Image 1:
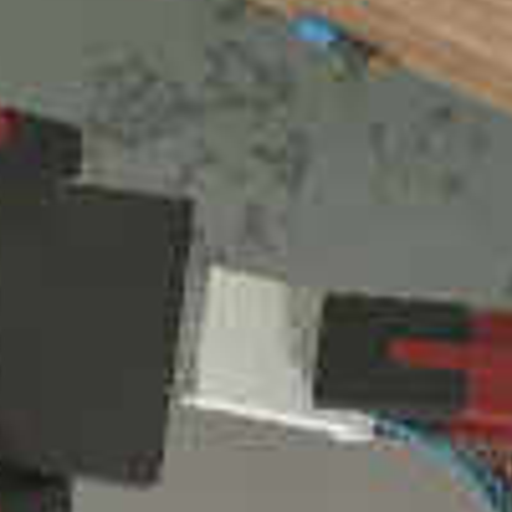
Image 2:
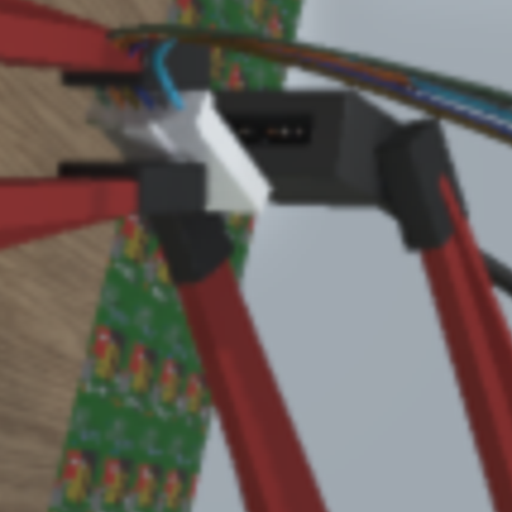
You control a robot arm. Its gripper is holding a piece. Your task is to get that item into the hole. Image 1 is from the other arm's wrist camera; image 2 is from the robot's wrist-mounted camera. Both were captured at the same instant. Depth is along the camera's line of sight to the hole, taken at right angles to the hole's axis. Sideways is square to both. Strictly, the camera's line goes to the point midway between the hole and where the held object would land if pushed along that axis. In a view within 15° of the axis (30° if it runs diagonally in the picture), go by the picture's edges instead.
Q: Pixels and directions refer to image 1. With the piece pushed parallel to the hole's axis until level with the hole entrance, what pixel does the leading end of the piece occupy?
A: [183, 332]
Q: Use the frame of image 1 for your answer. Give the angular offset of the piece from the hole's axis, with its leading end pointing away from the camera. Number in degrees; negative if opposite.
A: -19
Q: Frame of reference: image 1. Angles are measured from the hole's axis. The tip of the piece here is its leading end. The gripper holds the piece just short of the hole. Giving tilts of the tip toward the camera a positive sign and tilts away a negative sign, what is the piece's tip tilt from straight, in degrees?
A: +19°
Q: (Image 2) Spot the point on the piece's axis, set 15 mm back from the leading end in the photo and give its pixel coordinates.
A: [178, 149]
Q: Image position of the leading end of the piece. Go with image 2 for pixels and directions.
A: [217, 197]
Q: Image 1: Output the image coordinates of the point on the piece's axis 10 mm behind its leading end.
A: [260, 348]
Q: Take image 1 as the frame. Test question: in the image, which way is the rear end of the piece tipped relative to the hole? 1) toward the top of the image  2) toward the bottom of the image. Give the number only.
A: 2
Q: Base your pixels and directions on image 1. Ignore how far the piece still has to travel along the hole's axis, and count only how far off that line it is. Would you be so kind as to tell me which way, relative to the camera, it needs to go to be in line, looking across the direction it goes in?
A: Away from the camera
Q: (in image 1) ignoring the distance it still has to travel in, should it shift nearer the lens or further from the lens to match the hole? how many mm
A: further from the lens, 10.9 mm
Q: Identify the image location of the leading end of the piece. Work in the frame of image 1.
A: [194, 333]
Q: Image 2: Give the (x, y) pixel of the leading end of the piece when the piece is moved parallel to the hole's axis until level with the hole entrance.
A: [221, 199]
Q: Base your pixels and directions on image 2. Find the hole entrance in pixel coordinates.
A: [260, 128]
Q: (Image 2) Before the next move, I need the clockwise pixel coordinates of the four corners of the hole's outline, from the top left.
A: [212, 111], [314, 112], [310, 146], [208, 144]
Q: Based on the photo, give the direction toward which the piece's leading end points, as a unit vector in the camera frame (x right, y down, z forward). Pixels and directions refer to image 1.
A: [-0.93, -0.17, -0.33]
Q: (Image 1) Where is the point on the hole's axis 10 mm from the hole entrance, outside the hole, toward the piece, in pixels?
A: [236, 394]
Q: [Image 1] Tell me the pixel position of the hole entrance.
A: [166, 384]
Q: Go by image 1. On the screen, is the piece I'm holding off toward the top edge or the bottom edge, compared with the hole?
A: top
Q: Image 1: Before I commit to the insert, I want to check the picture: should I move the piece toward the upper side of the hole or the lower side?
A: Move it toward the lower side in the picture.
